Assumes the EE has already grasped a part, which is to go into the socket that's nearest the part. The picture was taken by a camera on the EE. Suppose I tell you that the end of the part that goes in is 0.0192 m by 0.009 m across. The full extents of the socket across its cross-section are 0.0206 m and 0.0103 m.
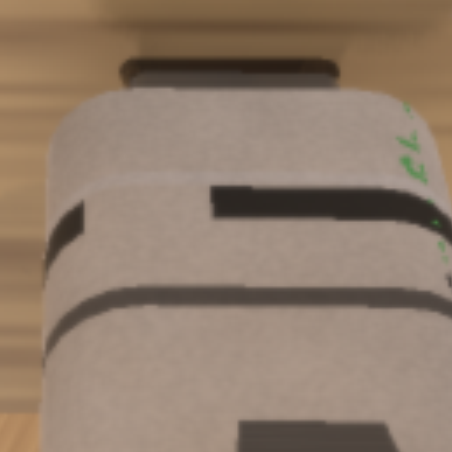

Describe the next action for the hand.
It's lined up and straight, so push it straight in.
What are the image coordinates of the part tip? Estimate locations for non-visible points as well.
[232, 110]
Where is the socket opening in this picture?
[227, 103]
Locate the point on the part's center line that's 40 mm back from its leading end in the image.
[266, 402]
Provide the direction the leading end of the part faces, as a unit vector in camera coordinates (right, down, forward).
[0.01, -0.56, 0.83]
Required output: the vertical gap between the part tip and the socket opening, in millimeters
1.1 mm
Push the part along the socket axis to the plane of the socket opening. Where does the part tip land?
[231, 103]
